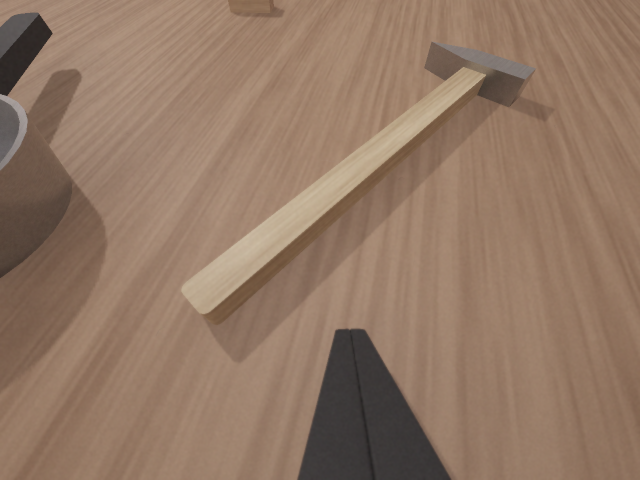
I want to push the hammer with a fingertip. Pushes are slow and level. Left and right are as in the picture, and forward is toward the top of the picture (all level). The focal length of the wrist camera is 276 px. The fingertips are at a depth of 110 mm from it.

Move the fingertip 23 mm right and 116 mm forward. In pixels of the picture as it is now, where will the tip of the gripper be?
(374, 146)

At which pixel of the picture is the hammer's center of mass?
(466, 86)

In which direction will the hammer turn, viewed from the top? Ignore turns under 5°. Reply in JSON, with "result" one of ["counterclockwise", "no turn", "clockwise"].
{"result": "clockwise"}

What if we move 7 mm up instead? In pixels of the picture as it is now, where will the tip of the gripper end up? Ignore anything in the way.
(351, 331)

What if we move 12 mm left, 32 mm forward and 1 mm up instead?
(319, 264)

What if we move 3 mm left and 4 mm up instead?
(342, 334)

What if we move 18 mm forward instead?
(347, 293)

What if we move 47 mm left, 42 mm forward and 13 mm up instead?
(241, 232)
